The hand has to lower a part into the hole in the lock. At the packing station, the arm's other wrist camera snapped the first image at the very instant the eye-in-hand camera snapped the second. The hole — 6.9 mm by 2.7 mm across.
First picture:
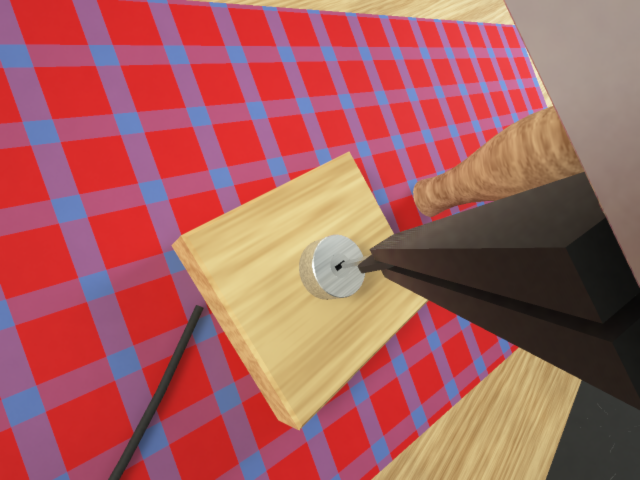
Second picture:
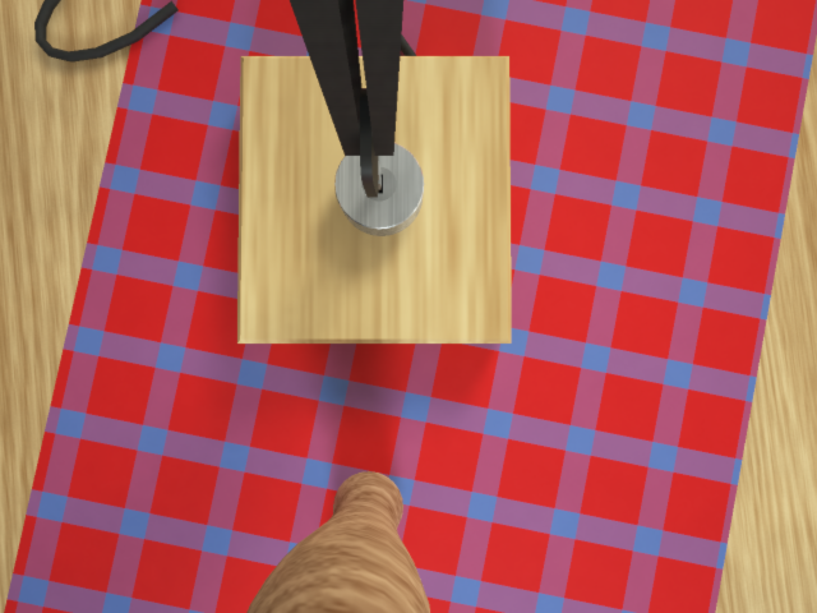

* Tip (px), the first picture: [343, 264]
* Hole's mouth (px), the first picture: [340, 265]
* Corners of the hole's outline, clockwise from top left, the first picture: [334, 266], [343, 259], [346, 264], [337, 271]
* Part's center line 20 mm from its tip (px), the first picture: [368, 258]
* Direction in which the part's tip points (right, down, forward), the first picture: [-0.52, 0.19, 0.83]
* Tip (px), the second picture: [378, 183]
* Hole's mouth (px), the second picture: [379, 184]
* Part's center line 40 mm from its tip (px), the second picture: [368, 138]
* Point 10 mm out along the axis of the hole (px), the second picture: [377, 175]
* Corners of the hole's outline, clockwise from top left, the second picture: [375, 174], [383, 174], [383, 193], [375, 193]
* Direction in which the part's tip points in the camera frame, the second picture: [0.01, 0.03, 1.00]
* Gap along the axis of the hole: 1.8 mm
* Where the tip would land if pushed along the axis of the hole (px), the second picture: [379, 184]
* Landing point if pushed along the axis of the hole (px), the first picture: [340, 265]

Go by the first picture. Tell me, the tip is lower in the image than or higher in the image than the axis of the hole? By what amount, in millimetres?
Higher, 0.1 mm

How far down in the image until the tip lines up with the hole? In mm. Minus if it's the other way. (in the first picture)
0.1
